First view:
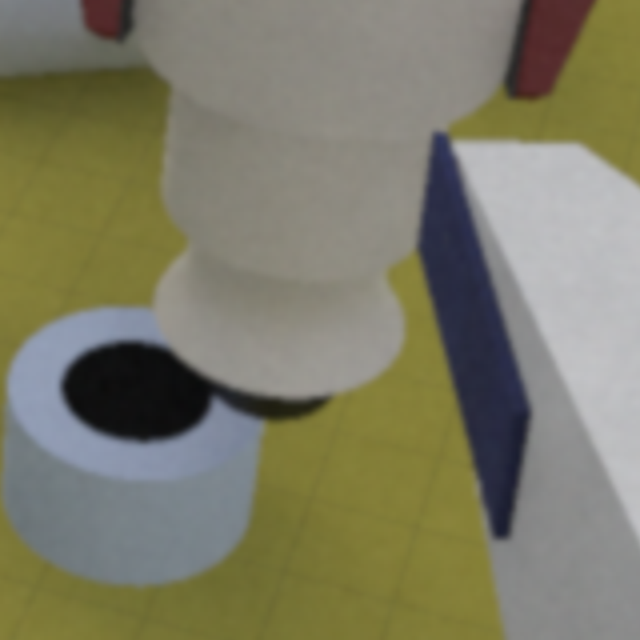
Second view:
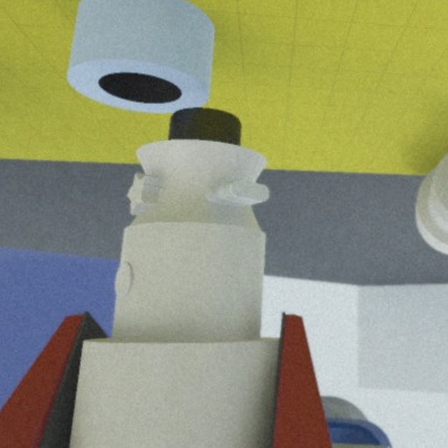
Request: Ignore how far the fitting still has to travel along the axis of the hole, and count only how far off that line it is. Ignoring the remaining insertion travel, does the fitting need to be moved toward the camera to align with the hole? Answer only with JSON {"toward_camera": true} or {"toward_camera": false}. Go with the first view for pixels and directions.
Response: {"toward_camera": false}

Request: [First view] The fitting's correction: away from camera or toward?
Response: Away from the camera.

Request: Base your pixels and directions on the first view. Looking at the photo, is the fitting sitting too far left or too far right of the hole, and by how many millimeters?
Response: Too far right, 15.5 mm

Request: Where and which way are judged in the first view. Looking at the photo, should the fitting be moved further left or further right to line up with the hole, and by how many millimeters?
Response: Further left, 15.5 mm

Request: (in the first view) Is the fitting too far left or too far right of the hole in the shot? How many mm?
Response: Right, 15.5 mm
